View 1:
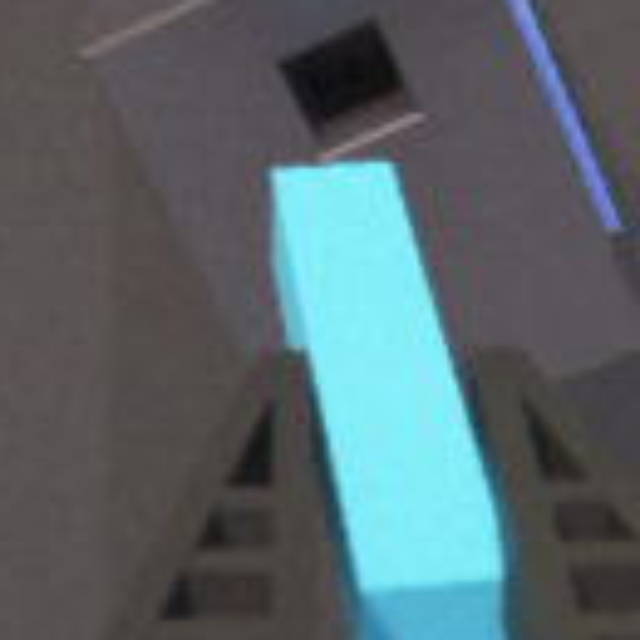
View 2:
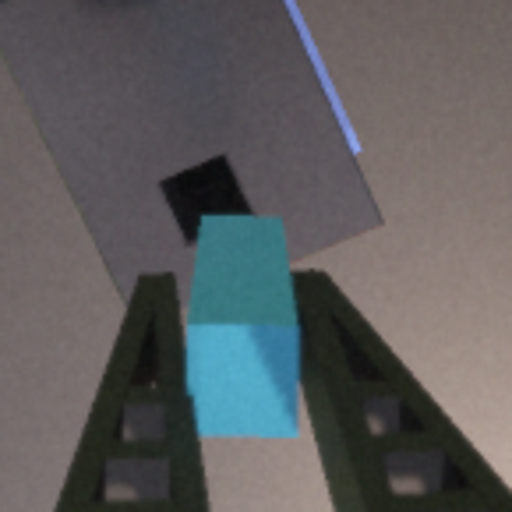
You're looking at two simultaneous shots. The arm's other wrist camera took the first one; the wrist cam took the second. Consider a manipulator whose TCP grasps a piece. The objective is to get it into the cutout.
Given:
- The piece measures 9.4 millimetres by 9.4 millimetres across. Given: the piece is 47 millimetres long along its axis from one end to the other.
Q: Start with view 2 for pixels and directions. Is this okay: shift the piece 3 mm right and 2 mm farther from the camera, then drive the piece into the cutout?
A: No. That move goes the wrong way. Swing the piece's back end 3 degrees right and 13 degrees farther from the camera, pivoting on its tip. Turn it 24 degrees counterclockwise, as seen from its back end. Move the piece 3 mm left and 2 mm farther from the camera. Then slide it straight in.
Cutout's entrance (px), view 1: (348, 90)
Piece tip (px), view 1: (330, 214)
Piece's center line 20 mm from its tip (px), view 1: (368, 369)
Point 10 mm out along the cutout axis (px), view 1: (354, 128)
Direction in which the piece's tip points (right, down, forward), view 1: [-0.11, -0.62, 0.78]
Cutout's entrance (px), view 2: (205, 199)
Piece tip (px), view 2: (242, 256)
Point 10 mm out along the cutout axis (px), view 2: (211, 230)
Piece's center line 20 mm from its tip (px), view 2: (242, 299)
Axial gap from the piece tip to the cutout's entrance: 23 mm
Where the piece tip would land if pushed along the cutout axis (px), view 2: (225, 181)
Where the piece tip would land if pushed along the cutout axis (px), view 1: (319, 117)

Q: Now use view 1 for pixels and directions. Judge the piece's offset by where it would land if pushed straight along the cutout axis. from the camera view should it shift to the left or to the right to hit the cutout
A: to the right

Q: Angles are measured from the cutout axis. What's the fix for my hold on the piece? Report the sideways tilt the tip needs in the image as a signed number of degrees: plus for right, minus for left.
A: 4°
